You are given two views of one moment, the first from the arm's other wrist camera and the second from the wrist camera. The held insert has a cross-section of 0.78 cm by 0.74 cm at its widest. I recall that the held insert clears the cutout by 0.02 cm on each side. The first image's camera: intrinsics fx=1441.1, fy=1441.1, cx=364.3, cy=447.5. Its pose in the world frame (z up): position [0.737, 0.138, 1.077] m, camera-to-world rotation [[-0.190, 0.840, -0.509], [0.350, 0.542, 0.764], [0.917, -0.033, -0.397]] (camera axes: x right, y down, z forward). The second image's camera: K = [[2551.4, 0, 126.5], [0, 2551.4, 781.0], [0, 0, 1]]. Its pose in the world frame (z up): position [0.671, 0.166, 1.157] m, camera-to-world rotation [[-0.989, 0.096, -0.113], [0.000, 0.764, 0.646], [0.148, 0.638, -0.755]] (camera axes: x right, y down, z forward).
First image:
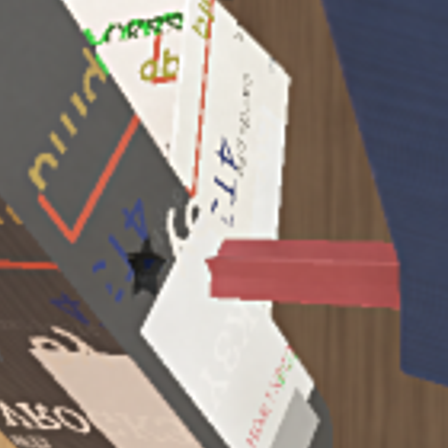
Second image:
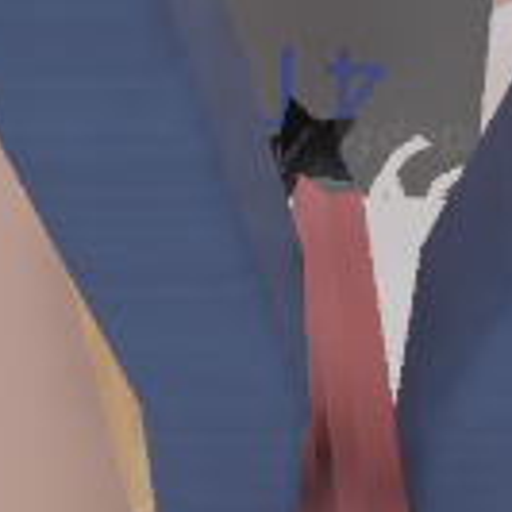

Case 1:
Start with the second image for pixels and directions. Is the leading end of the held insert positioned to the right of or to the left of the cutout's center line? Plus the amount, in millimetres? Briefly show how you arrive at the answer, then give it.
Tip at (314, 218), cutout at (306, 151)
Gap along the axis ≈ 10.9 mm
Pushed straight in, it lands at (306, 150)
Its miss has a component of 0.9 px right
Scale that way ≈ 13.07 px/mm
Offset = 0.9 / 13.07 = 0.1 mm
Answer: 0.1 mm right
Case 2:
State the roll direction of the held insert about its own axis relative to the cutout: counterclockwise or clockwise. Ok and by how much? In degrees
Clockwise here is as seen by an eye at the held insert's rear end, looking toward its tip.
0 deg
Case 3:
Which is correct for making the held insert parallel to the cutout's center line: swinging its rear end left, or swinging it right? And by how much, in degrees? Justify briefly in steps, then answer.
Tip at (314, 218)
30 mm back along its center line: (340, 439)
If it were straight, that would be at (340, 439)
The difference has a component of 0.1 px left
At about 15.55 px/mm, that's 0.1 / 15.55 = 0.0 mm
Its rear end leans asin(0.0 / 30) = 0° that way
Answer: 0 deg
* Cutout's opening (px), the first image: (147, 269)
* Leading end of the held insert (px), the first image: (218, 271)
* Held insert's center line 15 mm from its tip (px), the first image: (324, 275)
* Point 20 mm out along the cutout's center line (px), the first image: (281, 274)
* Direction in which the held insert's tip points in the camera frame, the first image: [-0.88, -0.09, 0.47]
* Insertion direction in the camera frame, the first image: [-0.88, -0.09, 0.47]
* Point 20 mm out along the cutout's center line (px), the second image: (320, 279)
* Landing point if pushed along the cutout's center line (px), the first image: (147, 268)
